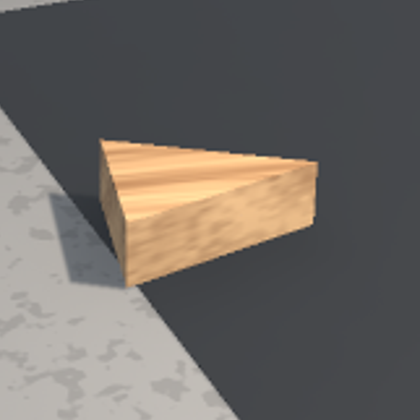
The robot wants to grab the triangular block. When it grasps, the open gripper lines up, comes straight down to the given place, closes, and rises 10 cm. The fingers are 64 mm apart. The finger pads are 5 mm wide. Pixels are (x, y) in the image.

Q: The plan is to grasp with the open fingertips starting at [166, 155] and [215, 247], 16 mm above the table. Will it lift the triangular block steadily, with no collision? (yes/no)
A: yes
